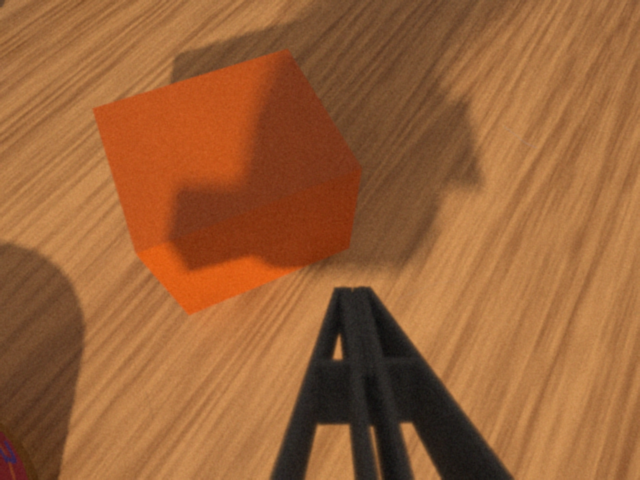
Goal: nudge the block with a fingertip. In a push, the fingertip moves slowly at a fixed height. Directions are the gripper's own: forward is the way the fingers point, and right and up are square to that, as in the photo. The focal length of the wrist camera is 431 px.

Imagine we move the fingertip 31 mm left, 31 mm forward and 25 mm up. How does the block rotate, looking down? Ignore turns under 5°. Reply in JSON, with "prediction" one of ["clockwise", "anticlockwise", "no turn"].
{"prediction": "no turn"}

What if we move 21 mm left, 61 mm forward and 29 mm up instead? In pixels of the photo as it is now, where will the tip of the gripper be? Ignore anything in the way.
(279, 146)

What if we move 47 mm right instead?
(532, 305)

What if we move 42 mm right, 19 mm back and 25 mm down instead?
(531, 437)

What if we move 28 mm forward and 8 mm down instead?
(343, 282)

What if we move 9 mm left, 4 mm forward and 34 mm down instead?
(319, 397)

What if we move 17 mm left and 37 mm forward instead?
(289, 248)
